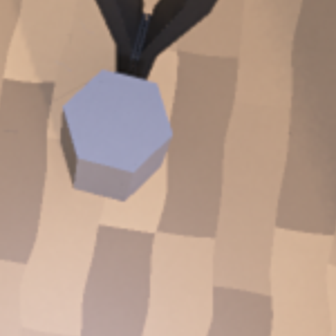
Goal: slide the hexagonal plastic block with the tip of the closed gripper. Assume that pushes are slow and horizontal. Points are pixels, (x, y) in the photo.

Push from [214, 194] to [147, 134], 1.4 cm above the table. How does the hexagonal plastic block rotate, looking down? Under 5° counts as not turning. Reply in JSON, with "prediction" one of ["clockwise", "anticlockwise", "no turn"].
{"prediction": "anticlockwise"}
